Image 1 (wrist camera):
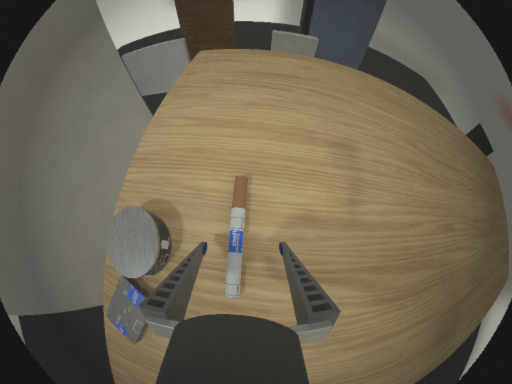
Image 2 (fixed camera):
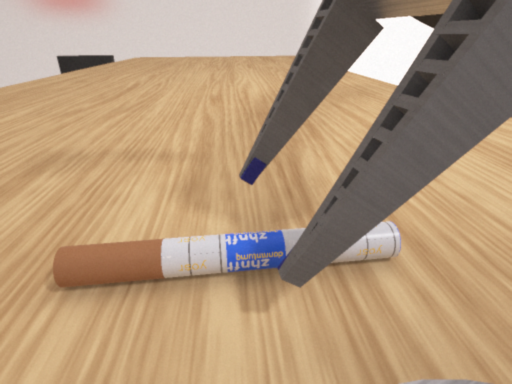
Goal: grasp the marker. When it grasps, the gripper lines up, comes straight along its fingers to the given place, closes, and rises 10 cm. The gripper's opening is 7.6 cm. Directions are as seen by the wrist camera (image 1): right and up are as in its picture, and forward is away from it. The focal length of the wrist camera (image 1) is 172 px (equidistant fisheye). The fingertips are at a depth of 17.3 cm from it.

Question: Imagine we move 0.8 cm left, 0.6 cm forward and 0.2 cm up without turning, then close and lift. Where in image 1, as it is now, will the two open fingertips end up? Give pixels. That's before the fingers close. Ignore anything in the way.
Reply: (201, 241) and (270, 242)

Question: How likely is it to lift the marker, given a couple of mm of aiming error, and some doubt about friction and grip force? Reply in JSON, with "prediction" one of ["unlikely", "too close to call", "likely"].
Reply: {"prediction": "unlikely"}
